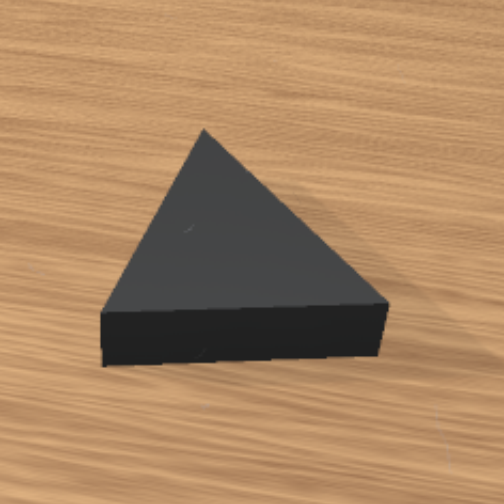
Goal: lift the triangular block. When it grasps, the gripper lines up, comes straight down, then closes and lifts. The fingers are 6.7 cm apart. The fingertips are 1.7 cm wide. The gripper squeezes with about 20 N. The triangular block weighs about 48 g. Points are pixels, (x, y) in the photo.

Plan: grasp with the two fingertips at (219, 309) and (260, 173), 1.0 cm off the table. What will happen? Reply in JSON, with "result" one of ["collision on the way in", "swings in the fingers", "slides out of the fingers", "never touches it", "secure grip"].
{"result": "collision on the way in"}
